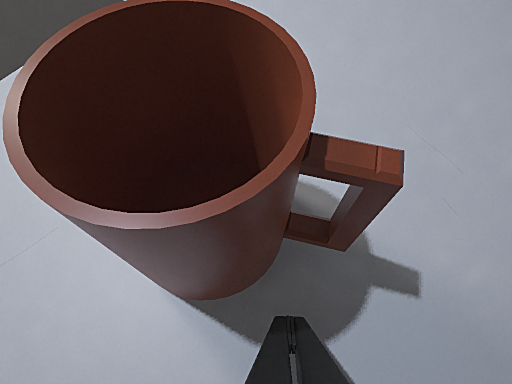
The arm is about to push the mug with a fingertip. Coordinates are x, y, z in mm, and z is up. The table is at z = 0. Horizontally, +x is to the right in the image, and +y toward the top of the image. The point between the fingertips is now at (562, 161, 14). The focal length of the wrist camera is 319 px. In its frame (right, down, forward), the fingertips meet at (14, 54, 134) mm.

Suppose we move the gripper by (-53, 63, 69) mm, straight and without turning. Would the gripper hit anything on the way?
Yes
